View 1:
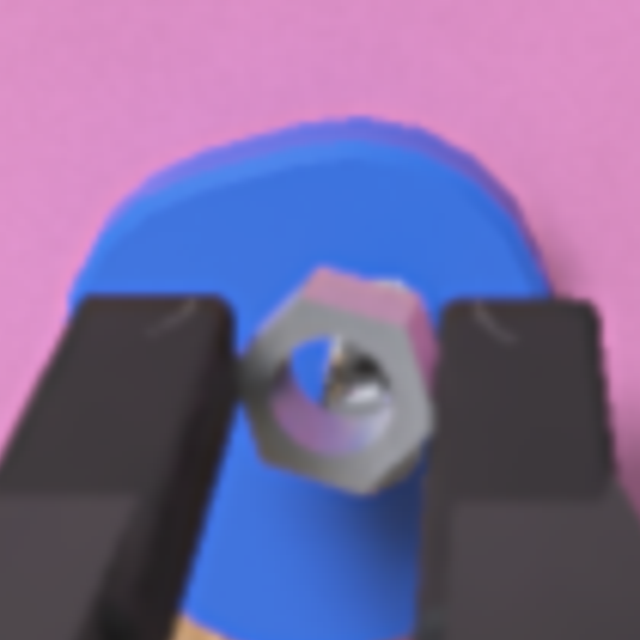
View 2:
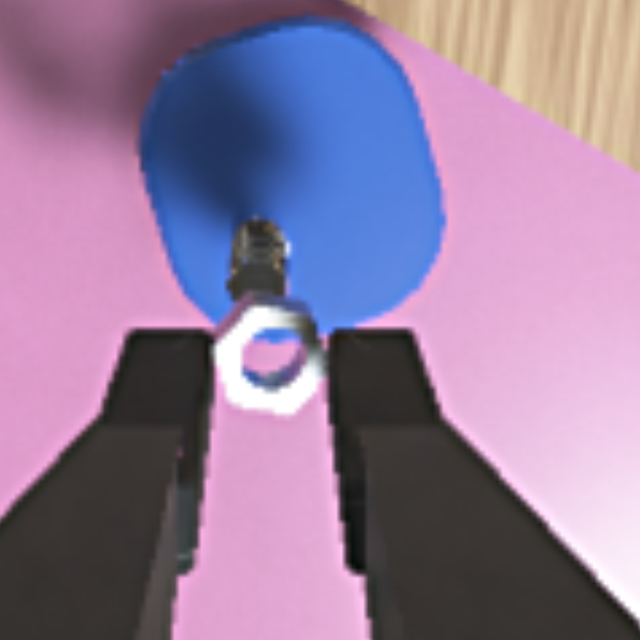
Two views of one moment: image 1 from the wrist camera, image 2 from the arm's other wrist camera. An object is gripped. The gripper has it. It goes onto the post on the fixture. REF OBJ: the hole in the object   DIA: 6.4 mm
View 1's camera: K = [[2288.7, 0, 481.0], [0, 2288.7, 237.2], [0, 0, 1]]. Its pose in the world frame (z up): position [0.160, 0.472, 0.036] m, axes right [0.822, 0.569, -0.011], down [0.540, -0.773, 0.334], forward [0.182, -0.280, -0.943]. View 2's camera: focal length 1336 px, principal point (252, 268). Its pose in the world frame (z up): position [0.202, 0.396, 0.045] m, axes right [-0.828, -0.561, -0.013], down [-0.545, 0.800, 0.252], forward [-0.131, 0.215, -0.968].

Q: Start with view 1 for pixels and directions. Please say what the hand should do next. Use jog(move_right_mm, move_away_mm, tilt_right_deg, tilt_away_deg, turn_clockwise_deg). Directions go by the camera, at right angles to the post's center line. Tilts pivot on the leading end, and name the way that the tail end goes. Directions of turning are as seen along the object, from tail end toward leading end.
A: jog(1.5, 5.0, 8, 1, 0)
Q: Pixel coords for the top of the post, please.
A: (367, 443)
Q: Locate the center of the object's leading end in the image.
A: (350, 361)
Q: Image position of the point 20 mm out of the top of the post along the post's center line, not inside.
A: (341, 625)
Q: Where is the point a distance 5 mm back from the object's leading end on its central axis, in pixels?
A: (331, 396)
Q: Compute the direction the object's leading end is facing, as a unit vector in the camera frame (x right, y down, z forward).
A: [0.14, -0.30, 0.94]
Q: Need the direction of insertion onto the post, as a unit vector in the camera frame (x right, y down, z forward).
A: [0.01, -0.33, 0.94]
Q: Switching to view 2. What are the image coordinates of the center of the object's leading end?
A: (265, 341)
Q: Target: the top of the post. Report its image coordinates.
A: (257, 287)
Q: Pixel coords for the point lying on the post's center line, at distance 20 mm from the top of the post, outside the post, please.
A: (255, 352)
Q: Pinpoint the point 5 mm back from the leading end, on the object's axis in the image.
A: (272, 359)
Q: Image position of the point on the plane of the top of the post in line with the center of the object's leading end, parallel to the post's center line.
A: (265, 338)
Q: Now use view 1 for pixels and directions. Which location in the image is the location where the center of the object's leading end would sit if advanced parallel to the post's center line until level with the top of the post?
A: (351, 355)
